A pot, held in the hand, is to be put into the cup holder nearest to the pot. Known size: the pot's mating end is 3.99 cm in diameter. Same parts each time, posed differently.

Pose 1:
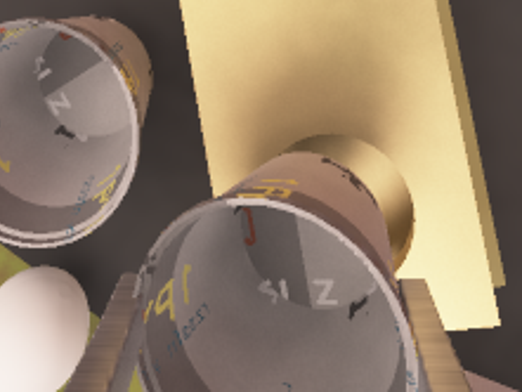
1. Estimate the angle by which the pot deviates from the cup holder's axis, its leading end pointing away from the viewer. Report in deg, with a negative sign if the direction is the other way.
-1
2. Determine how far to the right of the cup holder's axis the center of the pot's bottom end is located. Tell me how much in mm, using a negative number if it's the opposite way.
-5.8
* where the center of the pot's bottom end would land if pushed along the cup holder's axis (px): [313, 210]

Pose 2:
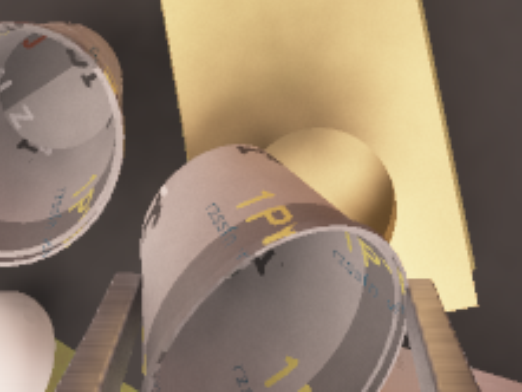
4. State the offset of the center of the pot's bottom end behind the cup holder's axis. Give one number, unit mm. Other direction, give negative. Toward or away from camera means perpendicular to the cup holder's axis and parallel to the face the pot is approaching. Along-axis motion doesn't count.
-3.3
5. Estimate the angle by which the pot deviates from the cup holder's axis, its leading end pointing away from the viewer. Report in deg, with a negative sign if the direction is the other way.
-14
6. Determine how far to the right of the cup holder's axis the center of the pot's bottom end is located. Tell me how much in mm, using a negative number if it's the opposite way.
-26.9
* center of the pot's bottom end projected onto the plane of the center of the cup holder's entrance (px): [221, 193]

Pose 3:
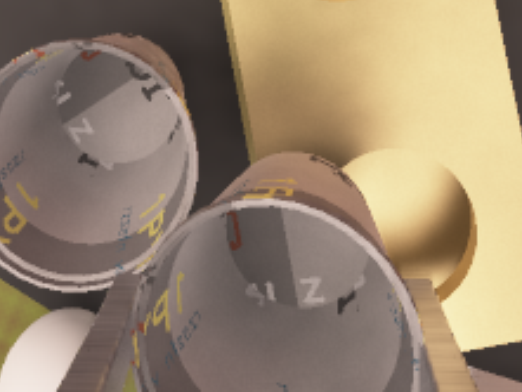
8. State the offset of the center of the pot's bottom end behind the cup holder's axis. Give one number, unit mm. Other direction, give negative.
-5.6
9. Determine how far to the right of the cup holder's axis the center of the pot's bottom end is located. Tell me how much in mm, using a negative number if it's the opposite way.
-25.5
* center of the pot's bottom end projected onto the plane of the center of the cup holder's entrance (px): [297, 223]

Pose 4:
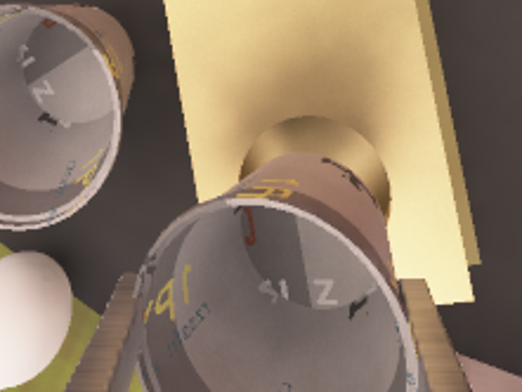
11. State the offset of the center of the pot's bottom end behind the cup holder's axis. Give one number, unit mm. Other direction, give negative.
2.7
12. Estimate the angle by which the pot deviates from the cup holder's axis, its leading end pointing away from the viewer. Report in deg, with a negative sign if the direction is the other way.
-2
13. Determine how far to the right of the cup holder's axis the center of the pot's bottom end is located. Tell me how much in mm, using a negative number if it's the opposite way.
0.4
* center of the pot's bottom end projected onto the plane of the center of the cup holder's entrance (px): [313, 204]

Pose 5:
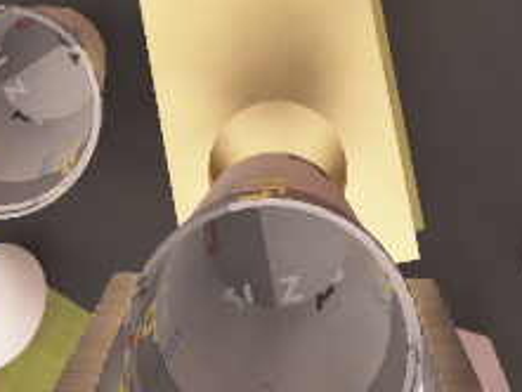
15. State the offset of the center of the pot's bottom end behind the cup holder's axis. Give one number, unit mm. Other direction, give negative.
0.0
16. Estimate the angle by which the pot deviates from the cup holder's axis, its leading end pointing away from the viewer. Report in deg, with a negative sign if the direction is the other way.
0
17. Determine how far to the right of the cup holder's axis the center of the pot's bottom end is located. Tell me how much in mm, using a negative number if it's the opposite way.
0.0
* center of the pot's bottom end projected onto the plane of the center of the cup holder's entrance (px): [277, 172]

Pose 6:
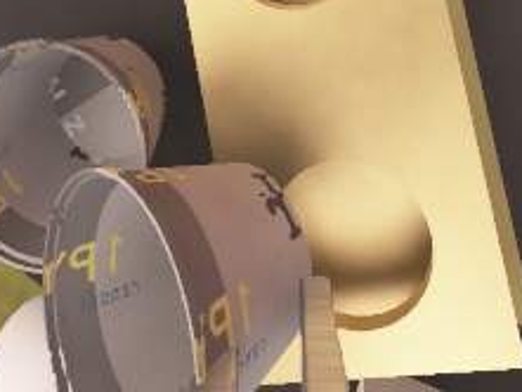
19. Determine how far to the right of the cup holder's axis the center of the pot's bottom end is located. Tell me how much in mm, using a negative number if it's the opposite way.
-23.3
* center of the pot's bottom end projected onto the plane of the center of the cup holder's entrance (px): [263, 222]

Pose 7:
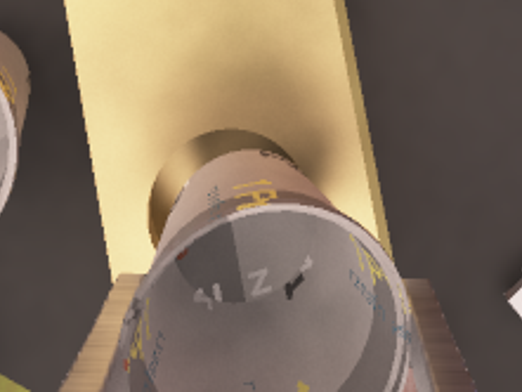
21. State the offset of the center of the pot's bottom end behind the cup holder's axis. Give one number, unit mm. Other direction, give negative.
2.3
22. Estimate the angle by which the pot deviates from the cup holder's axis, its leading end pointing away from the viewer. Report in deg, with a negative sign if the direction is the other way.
-2
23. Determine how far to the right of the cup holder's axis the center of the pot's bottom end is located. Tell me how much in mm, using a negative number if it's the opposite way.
4.1
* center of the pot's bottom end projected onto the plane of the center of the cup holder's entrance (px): [244, 220]

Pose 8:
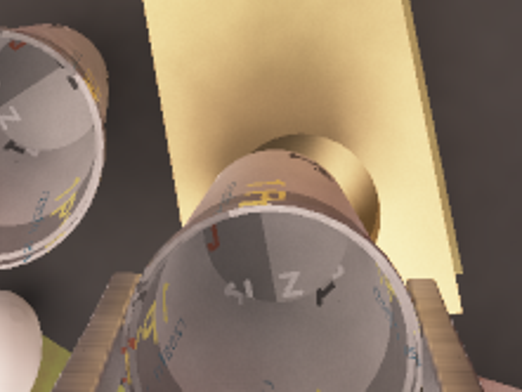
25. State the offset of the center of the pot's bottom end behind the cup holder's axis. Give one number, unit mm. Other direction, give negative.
-1.2
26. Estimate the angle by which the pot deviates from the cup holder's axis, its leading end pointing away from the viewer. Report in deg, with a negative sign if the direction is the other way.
-2
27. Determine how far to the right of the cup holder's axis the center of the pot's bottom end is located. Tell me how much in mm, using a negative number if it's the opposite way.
-7.0
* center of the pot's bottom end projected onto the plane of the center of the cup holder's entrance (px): [276, 209]
